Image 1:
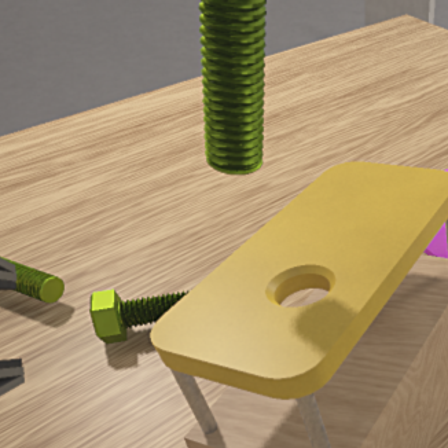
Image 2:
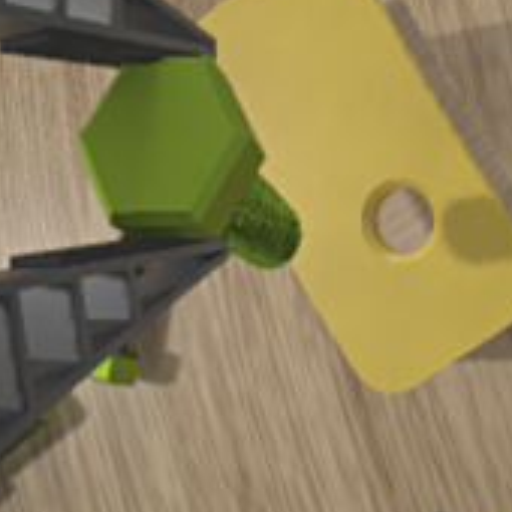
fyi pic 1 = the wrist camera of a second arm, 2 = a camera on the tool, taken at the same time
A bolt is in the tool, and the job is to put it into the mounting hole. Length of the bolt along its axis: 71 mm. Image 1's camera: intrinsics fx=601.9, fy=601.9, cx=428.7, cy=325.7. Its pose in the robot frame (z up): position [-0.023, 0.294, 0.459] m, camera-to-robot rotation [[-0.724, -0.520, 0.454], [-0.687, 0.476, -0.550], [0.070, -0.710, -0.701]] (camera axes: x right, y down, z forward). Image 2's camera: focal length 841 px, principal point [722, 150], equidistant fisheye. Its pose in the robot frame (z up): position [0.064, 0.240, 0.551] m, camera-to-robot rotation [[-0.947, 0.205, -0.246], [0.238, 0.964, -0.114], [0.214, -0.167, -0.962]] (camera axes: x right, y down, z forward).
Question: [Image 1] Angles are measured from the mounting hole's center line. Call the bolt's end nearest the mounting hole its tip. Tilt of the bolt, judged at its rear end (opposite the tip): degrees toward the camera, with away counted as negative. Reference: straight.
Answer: 9°
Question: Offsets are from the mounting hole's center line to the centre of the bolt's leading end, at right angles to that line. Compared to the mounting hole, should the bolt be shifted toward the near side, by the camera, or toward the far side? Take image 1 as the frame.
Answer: Toward the near side, 19 mm.
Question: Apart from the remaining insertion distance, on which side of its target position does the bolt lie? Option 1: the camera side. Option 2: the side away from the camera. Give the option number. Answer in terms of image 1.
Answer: 2
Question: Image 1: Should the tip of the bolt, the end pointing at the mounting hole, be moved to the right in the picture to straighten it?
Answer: Yes
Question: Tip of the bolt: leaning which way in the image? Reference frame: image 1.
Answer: Left
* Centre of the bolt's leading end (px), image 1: [234, 161]
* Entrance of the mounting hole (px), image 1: [300, 285]
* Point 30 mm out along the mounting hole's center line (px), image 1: [274, 196]
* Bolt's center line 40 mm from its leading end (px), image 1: [232, 14]
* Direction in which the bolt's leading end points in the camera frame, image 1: [-0.21, 0.71, 0.68]
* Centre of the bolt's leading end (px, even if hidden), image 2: [269, 235]
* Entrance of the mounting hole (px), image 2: [399, 221]
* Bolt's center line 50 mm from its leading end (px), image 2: [199, 175]
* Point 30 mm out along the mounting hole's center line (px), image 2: [358, 222]
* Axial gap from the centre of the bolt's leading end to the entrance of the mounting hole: 0.034 m
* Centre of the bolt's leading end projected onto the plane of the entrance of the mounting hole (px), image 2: [328, 231]
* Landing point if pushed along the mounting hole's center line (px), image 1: [266, 260]
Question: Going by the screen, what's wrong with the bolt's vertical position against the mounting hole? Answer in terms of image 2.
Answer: It's low
